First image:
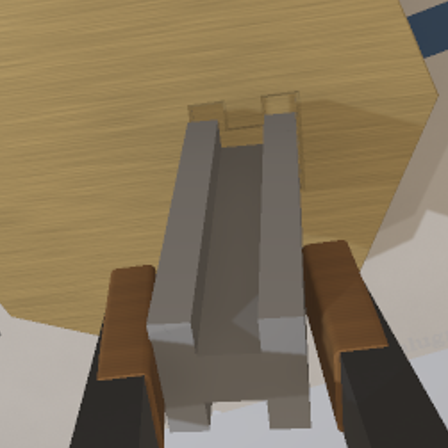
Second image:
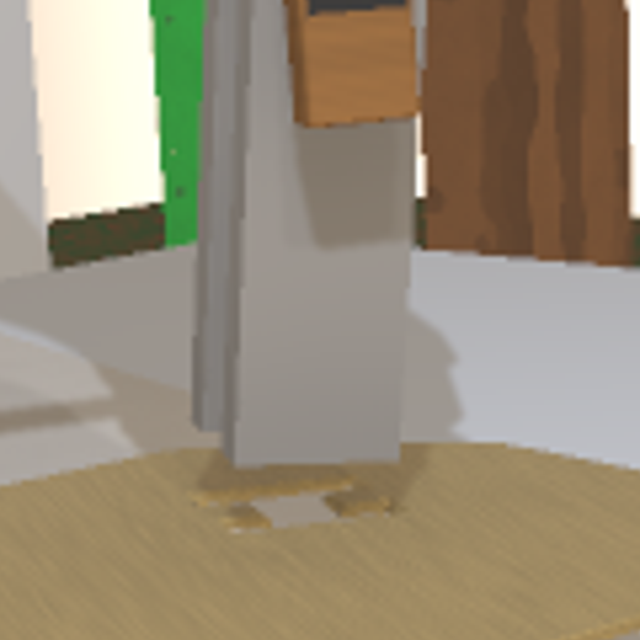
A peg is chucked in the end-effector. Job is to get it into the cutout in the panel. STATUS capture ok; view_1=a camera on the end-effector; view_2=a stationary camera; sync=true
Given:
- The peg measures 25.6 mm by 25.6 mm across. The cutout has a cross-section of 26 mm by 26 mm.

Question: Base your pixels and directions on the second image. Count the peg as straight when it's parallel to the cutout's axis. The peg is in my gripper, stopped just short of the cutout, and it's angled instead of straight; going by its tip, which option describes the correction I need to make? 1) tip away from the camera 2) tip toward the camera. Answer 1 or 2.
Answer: 2
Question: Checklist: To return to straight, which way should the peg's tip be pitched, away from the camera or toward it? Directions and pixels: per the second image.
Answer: The tip should be pitched 4° toward the camera.
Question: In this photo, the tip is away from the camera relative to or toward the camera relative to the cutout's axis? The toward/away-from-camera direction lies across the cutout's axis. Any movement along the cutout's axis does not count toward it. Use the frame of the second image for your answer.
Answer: toward
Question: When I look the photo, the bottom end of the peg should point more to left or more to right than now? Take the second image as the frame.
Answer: right
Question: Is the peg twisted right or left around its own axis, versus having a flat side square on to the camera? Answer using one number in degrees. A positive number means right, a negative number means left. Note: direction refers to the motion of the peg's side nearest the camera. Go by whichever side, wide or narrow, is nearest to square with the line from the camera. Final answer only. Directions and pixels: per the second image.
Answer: +17
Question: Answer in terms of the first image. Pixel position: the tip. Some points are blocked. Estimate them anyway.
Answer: [245, 165]
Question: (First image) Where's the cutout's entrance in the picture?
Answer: [248, 150]
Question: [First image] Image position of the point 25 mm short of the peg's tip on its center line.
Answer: [242, 218]
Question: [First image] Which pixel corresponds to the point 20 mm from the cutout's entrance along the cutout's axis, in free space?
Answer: [252, 182]
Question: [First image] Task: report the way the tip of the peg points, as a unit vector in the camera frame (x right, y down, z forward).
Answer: [0.10, -0.62, 0.78]
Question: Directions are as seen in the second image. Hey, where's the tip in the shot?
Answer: [293, 440]
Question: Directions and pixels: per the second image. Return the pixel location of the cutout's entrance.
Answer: [296, 502]
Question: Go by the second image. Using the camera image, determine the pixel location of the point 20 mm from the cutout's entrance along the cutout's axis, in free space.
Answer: [289, 374]
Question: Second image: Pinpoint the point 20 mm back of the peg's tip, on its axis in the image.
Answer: [299, 311]
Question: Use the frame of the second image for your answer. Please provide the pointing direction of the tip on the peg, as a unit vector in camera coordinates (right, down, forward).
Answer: [-0.07, 0.93, 0.35]
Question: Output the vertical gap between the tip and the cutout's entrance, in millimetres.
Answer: 10.1
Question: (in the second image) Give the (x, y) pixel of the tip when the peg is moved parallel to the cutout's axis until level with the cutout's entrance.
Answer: [296, 504]
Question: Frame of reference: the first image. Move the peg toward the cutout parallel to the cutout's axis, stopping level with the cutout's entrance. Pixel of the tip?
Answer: [244, 150]
